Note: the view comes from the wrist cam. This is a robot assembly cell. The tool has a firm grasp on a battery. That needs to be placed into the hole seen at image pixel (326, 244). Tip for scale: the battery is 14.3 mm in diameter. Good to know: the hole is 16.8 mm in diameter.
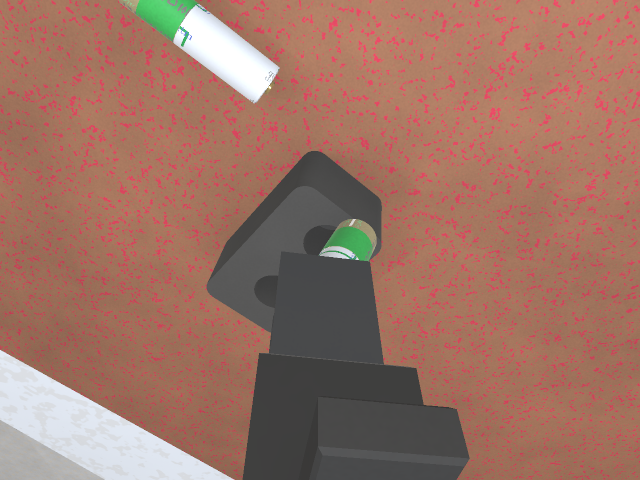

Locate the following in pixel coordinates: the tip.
(356, 237)
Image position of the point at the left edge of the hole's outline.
(303, 241)
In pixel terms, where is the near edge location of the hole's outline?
(329, 225)
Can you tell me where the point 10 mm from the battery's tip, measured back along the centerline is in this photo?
(347, 252)
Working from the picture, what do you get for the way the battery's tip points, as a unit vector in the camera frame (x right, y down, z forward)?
[0.33, -0.46, 0.82]
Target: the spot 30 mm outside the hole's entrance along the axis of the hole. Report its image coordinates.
(317, 303)
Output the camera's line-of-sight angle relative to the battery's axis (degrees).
33
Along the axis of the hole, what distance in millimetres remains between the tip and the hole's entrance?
3.3 mm
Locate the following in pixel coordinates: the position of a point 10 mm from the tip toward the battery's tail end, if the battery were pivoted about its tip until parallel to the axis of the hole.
(354, 255)
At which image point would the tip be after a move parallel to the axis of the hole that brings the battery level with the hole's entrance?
(356, 231)
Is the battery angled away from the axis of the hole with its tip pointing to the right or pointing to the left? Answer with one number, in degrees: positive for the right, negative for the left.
13
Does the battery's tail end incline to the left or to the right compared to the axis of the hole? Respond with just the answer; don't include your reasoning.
Left
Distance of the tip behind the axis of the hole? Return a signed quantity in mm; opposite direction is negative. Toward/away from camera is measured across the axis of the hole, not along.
-7.1
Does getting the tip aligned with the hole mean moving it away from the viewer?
Yes
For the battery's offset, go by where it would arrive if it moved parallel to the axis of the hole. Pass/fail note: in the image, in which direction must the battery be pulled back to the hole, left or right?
Left
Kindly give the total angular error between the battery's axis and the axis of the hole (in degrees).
14
